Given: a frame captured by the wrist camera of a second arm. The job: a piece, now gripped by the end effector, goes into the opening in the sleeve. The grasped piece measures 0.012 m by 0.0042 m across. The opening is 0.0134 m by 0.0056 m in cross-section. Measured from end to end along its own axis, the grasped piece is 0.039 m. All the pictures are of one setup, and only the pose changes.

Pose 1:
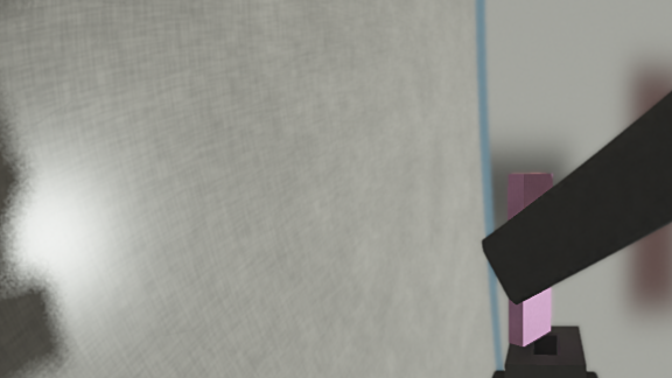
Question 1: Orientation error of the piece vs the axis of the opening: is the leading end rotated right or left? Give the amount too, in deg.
0°
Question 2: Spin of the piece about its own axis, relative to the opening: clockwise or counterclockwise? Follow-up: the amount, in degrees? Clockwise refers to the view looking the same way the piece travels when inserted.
31° clockwise
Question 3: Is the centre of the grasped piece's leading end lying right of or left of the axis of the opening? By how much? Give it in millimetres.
4 mm left
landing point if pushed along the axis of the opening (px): [530, 346]
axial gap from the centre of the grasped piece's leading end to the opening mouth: 3 mm

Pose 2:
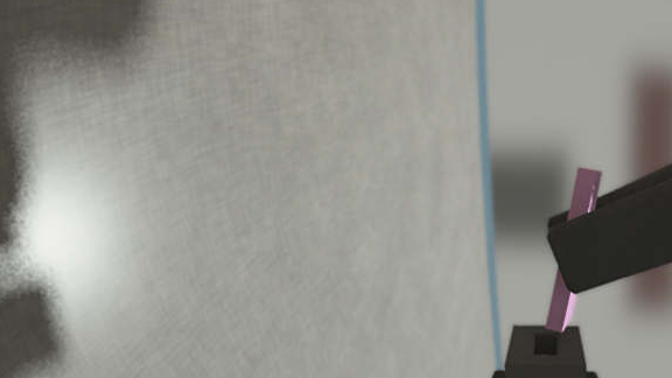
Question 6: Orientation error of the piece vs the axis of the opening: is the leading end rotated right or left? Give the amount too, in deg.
10° left
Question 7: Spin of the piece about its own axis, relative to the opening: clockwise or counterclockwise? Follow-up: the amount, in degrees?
14° clockwise
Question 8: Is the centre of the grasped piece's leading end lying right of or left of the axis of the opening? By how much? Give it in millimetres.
3 mm right
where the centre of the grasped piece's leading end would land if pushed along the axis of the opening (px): [558, 338]
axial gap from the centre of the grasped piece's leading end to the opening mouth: 4 mm
